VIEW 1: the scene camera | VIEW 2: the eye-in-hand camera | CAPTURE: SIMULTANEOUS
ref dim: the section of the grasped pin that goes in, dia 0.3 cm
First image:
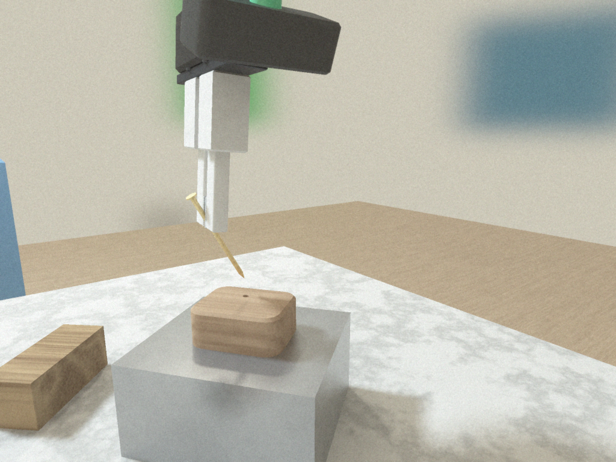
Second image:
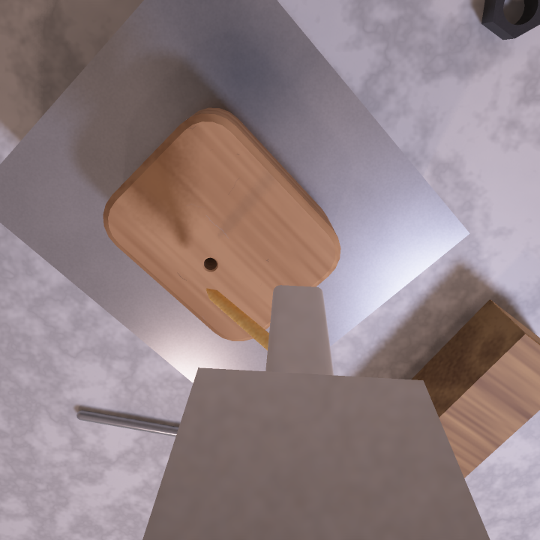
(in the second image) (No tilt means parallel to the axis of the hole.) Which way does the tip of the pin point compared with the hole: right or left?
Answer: Left
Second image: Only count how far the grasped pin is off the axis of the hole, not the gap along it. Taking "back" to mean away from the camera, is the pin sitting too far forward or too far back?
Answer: too far back
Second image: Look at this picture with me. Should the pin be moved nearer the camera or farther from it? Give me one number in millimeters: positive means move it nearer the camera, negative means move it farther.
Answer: +2.5 mm
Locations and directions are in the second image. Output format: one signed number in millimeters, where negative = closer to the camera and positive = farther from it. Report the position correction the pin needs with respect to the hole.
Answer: -2.5
